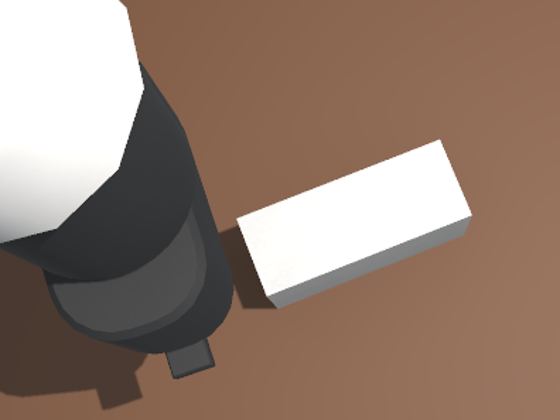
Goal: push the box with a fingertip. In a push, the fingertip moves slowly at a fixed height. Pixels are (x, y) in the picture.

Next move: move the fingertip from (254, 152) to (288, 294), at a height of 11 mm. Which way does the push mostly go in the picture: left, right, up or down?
down

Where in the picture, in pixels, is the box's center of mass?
(355, 227)

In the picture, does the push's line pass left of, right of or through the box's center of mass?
Left of it

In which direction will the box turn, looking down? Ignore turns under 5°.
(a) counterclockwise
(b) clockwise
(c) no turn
a
